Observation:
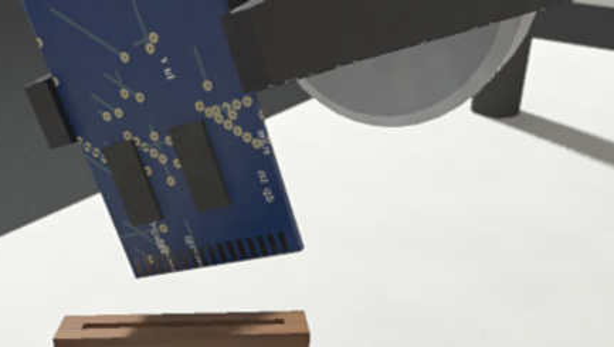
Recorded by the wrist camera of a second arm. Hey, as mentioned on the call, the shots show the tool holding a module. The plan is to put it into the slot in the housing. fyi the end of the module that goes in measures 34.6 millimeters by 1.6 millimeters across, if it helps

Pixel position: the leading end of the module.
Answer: x=215, y=265

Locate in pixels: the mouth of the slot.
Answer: x=184, y=323

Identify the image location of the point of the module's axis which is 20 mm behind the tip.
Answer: x=174, y=153

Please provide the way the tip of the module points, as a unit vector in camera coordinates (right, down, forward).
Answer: [0.30, 0.88, 0.38]

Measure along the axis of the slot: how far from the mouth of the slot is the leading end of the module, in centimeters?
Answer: 1.07 cm

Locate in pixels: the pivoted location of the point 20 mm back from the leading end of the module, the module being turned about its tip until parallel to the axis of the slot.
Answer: x=211, y=147

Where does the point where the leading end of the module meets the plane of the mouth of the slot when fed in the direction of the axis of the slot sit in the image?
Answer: x=217, y=322

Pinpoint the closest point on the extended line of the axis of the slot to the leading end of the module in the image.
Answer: x=181, y=266

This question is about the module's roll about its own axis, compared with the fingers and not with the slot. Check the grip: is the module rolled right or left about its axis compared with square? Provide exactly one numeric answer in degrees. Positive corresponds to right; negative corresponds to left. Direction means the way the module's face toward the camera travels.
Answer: 0

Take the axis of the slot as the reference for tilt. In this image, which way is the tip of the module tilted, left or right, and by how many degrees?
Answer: Right, 18 degrees

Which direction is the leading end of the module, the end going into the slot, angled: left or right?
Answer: right

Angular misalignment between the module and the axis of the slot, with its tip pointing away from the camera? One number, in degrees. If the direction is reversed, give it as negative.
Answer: -2

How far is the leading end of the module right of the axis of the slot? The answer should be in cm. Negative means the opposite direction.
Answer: 0.59

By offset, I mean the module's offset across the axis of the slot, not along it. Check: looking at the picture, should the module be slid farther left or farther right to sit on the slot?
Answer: Farther left

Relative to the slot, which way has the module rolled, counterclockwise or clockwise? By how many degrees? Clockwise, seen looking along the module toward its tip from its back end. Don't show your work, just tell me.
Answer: 29° clockwise

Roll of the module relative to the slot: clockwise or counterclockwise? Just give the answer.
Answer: Clockwise
